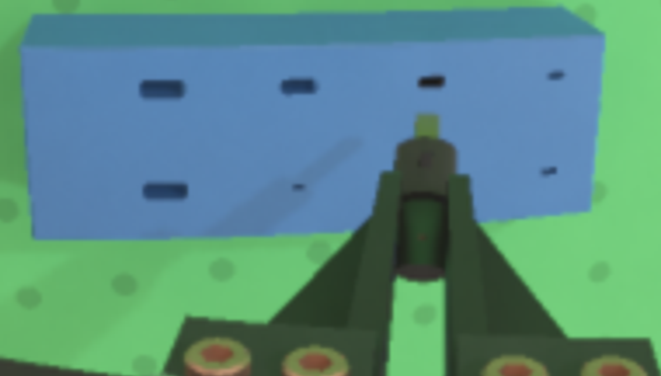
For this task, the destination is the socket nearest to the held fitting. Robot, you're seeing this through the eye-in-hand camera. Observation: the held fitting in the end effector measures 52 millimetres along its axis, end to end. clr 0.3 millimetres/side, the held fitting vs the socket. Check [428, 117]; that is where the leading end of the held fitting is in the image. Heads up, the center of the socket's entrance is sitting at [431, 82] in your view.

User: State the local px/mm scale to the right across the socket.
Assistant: 5.5

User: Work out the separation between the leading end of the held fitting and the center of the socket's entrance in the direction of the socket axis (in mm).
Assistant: 16.3 mm

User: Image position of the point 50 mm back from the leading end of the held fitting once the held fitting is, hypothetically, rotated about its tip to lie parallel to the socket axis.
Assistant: [530, 252]

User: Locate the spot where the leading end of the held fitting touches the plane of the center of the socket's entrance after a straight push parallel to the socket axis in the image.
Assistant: [404, 86]

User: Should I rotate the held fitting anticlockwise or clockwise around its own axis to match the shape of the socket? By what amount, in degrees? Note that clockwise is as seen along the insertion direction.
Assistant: Can't tell exactly from this view: probably between 15° clockwise and 22° anticlockwise. A closer look or another angle would help.

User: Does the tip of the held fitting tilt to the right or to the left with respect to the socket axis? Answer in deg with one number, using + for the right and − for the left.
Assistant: 15

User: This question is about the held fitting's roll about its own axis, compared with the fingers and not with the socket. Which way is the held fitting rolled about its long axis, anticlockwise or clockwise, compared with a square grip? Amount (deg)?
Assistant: Hard to tell from this view: somewhere between 30° clockwise and 7° anticlockwise. A closer look or another angle would help.
